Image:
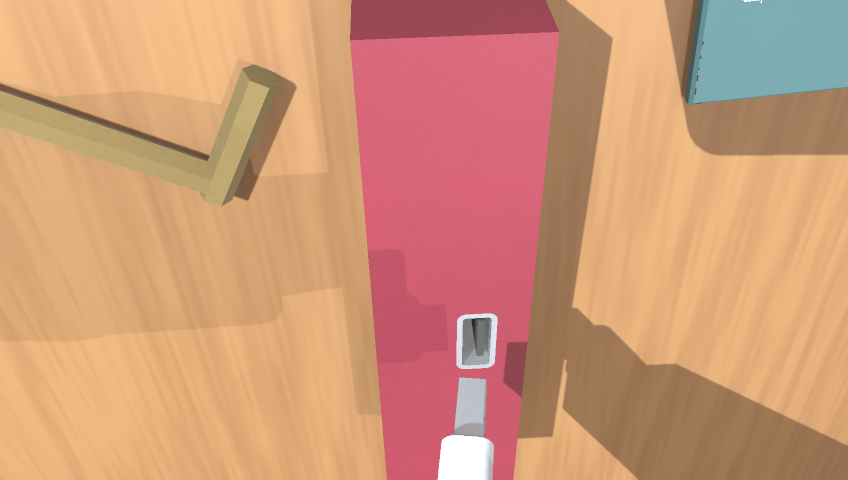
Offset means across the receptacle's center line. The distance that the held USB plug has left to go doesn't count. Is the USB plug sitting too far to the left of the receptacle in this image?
Yes
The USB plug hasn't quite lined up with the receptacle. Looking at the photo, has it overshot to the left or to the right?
It has overshot to the left.
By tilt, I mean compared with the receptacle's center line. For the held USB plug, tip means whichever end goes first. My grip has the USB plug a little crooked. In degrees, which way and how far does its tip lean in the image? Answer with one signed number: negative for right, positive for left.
-10°
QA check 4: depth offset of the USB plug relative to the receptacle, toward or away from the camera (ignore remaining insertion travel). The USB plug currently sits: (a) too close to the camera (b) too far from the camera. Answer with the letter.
a
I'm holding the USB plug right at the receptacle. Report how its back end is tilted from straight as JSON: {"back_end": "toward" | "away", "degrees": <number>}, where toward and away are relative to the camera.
{"back_end": "away", "degrees": 3}
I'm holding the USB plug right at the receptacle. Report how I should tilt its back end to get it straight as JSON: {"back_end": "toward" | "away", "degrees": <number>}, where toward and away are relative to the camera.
{"back_end": "toward", "degrees": 3}
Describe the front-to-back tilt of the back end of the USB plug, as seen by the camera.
Leaning away from the camera
